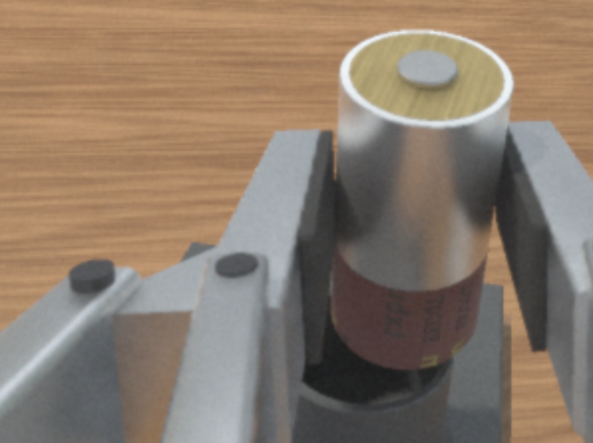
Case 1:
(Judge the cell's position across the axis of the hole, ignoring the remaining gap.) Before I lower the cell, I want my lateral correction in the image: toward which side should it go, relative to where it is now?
The left.
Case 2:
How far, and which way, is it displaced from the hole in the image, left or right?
6.3 mm right
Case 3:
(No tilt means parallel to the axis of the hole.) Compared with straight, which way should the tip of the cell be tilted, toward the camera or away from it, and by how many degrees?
Toward the camera, 10°
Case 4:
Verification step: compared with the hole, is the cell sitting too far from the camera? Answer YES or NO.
YES
